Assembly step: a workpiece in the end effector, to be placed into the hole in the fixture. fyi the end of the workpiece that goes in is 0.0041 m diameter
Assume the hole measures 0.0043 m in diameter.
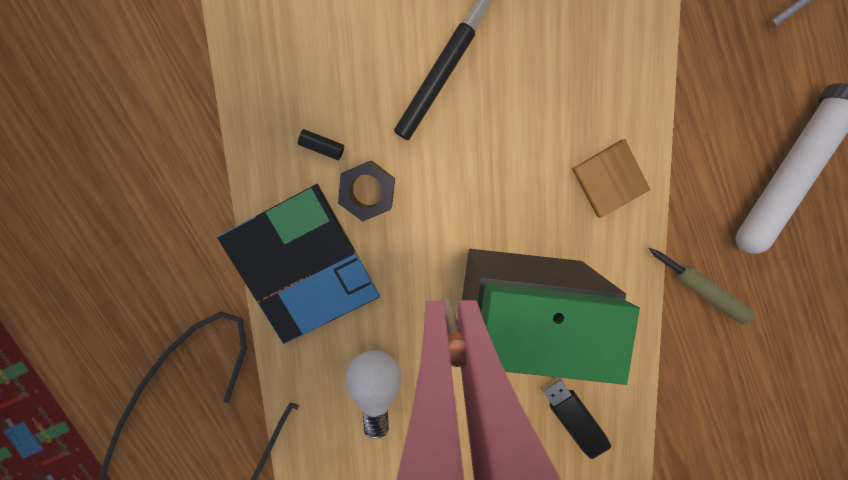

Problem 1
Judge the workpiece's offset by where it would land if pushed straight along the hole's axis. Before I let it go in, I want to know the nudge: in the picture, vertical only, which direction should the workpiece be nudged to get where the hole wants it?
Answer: Down
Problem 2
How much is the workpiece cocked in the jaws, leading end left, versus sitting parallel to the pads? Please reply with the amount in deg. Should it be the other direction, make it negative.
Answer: 0
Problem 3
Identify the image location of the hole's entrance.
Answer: (558, 318)
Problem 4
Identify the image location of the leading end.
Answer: (445, 302)
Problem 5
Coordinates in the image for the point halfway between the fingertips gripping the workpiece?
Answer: (450, 318)
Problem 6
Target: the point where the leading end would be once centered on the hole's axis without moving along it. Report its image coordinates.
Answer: (571, 329)
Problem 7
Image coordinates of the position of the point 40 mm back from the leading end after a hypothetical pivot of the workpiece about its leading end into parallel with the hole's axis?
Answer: (454, 340)
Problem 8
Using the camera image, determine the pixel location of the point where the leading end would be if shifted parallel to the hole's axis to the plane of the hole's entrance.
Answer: (443, 293)
